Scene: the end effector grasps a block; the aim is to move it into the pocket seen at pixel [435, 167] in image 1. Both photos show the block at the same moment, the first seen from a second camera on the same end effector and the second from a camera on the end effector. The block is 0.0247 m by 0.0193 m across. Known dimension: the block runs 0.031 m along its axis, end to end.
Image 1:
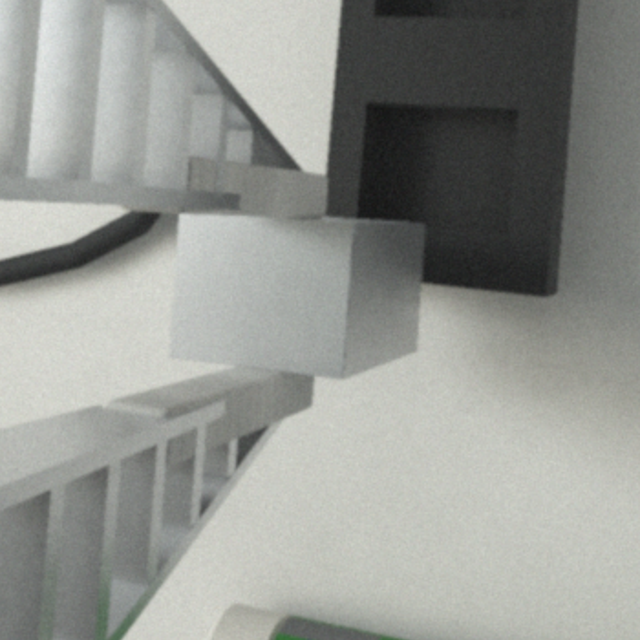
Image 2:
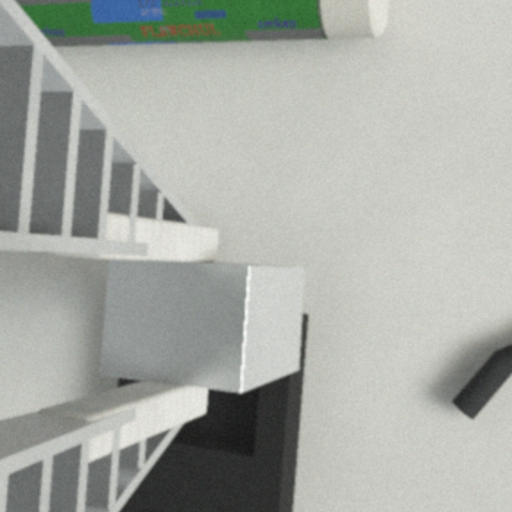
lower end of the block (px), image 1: [346, 280]
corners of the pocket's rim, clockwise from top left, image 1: [366, 101], [517, 109], [508, 237], [356, 223]
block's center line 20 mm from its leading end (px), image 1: [293, 287]
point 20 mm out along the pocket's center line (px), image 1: [396, 159]
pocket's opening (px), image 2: [200, 397]
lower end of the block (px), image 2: [241, 312]
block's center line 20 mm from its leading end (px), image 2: [200, 318]
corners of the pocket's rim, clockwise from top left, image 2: [149, 341], [262, 355], [253, 456], [140, 436]
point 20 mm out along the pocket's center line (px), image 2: [156, 413]
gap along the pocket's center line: 8 mm
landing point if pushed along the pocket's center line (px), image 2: [255, 311]
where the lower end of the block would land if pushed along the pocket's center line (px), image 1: [364, 278]

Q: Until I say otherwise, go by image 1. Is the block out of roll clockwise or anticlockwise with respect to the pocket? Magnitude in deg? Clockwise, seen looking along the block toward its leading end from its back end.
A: 1° anticlockwise

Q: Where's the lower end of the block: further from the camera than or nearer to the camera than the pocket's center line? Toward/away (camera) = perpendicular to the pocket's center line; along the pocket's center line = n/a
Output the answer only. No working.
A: further

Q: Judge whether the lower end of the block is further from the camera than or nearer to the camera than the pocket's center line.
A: further
